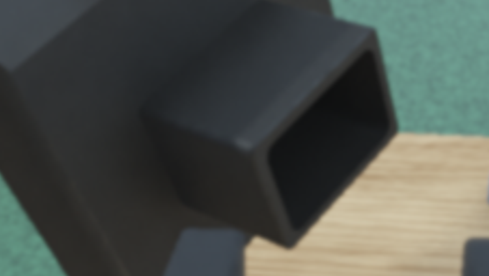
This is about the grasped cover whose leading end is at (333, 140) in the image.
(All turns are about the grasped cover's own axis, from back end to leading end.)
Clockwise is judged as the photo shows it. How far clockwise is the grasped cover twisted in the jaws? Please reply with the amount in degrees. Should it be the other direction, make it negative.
-18

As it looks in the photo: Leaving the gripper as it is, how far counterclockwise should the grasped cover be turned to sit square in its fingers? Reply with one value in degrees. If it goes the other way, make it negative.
-18
